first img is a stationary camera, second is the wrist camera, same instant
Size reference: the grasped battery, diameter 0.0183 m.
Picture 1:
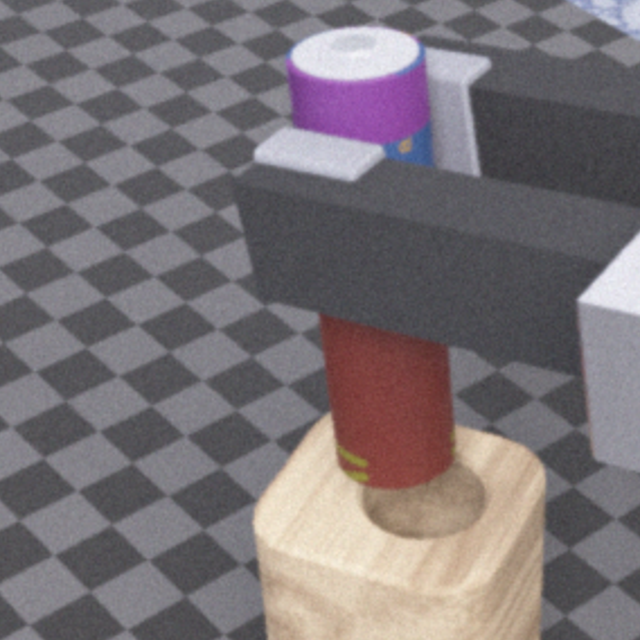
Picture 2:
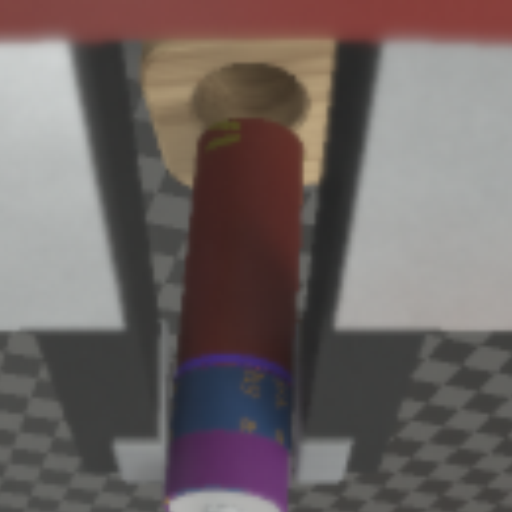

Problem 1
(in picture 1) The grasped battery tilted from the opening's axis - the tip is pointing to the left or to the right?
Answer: Right
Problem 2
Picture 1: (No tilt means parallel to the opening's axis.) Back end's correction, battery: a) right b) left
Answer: a
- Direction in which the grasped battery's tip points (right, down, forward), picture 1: [0.01, 0.80, 0.60]
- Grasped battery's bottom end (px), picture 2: (250, 148)
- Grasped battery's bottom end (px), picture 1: (397, 455)
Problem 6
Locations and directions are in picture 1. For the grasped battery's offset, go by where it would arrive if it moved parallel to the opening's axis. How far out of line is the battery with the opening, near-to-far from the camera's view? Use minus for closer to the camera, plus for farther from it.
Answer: +2 mm
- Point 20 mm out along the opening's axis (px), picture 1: (420, 393)
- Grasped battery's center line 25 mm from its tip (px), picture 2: (241, 274)
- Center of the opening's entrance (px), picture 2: (249, 105)
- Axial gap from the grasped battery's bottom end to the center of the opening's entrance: 6 mm
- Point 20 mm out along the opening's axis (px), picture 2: (250, 194)
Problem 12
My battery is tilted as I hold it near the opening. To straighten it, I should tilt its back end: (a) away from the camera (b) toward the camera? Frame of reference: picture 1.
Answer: b
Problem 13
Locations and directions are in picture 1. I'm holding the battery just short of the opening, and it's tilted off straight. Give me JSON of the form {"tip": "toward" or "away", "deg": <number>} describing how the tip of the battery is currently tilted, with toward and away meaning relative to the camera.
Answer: {"tip": "toward", "deg": 6}
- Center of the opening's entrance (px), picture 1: (423, 492)
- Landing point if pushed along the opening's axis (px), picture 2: (250, 123)
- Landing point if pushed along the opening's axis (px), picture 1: (398, 483)
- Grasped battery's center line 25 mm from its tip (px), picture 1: (382, 315)
